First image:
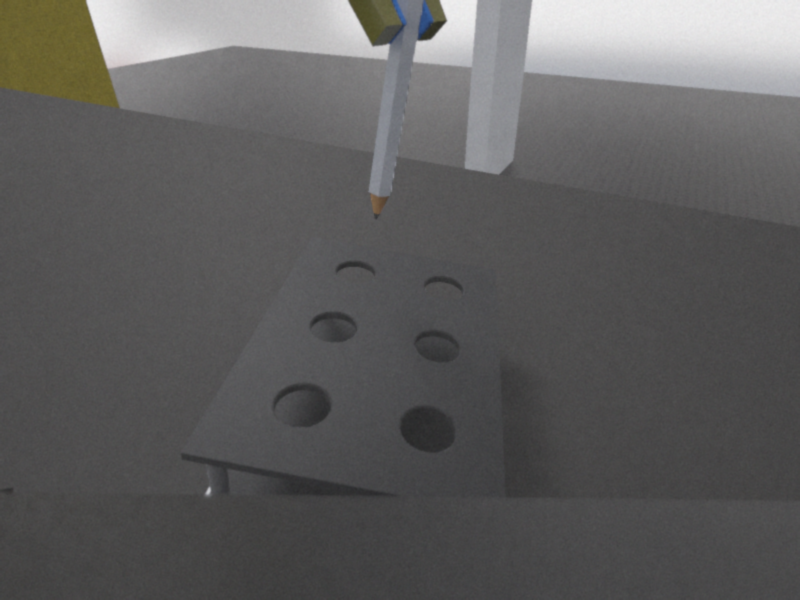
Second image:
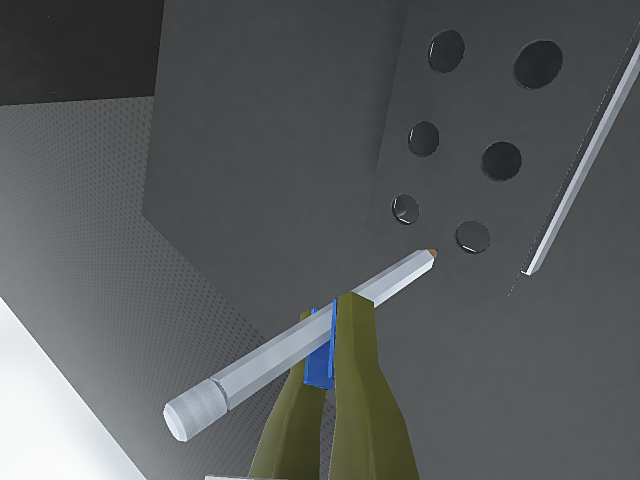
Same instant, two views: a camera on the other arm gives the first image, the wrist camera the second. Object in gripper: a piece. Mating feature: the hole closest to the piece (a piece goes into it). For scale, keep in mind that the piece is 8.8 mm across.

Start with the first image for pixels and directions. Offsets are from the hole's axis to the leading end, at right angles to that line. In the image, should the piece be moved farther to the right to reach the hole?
No
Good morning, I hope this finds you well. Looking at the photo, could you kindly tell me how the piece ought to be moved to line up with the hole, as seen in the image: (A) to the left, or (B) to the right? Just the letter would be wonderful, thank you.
A
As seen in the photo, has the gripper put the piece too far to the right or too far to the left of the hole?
It has put it too far to the right.
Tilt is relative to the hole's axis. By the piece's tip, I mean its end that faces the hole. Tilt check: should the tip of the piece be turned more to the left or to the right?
right
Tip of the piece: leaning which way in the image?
Left
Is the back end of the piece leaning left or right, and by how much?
Right, 3°
